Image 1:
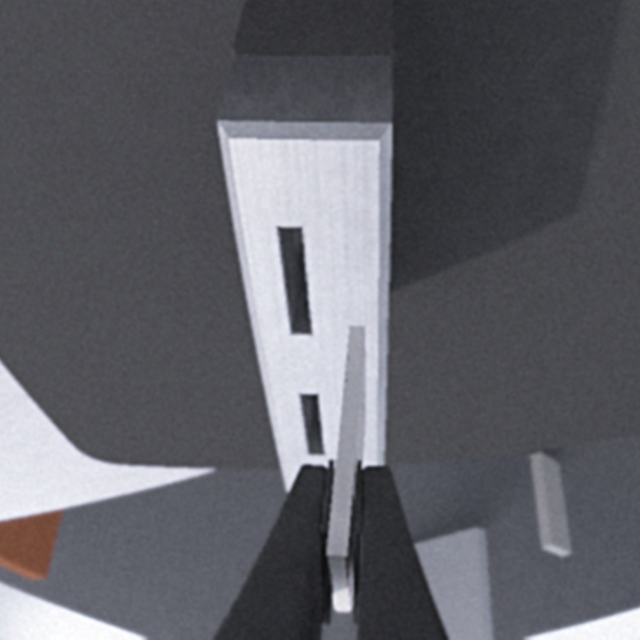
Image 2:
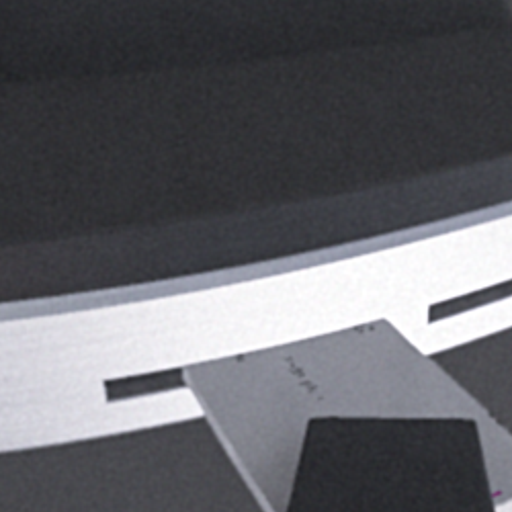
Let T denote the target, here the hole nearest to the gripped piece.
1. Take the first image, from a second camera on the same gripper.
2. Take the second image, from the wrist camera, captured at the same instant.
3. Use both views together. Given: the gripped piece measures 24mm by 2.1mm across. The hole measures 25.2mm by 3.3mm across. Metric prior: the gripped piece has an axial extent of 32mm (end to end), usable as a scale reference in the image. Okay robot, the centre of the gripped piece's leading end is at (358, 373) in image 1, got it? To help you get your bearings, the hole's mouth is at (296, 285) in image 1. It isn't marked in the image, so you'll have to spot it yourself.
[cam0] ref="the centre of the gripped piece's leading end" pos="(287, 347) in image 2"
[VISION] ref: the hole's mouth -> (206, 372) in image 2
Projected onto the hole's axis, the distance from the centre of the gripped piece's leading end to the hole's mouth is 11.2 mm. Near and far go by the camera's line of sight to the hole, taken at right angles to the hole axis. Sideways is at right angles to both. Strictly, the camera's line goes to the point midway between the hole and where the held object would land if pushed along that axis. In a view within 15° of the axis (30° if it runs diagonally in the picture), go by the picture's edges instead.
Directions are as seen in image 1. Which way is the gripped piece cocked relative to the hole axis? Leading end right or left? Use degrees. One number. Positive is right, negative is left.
2.8
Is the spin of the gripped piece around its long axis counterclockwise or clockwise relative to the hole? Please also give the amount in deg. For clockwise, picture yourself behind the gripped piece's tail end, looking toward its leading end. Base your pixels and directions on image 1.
0.0 degrees
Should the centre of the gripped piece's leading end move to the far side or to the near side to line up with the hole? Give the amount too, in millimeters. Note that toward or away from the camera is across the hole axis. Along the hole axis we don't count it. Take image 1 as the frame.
5.2 mm to the near side
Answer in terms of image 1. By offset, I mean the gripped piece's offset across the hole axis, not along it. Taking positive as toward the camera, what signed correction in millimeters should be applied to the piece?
+5.2 mm
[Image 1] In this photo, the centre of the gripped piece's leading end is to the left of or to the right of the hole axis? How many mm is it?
9.6 mm right
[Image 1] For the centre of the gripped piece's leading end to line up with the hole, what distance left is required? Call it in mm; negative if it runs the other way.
9.6
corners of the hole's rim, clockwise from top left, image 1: (277, 227), (302, 227), (312, 335), (291, 334)
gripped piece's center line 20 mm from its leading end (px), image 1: (347, 500)
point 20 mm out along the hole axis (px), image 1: (284, 403)
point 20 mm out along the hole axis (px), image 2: (273, 468)
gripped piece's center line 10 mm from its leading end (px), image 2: (328, 398)
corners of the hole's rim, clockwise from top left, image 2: (104, 381), (301, 339), (302, 360), (107, 402)
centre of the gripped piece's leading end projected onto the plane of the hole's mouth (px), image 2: (248, 301)
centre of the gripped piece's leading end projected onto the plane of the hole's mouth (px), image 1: (360, 311)
